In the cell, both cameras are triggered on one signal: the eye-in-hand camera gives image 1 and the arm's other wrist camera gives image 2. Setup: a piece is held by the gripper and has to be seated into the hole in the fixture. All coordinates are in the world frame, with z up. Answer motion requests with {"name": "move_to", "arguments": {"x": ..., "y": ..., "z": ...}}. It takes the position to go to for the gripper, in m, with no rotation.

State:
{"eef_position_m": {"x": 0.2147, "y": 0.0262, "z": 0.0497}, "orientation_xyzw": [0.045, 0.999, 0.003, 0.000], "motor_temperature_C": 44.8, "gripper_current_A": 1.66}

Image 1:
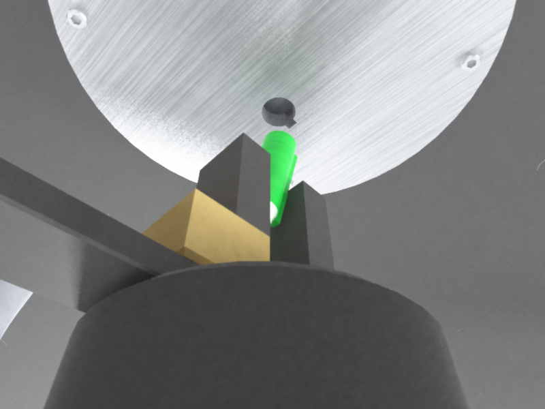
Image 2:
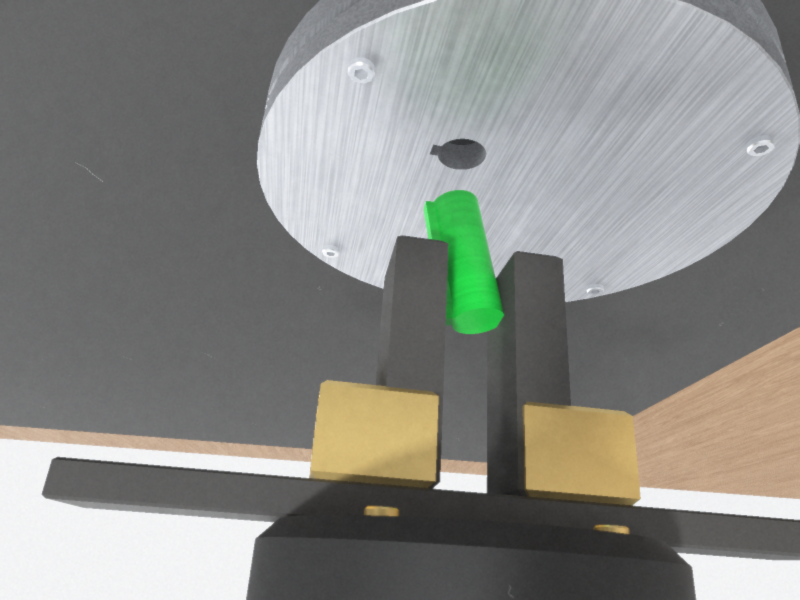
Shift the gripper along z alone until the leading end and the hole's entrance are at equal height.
{"name": "move_to", "arguments": {"x": 0.2147, "y": 0.0262, "z": 0.0343}}
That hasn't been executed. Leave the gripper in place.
{"name": "move_to", "arguments": {"x": 0.2147, "y": 0.0262, "z": 0.0497}}
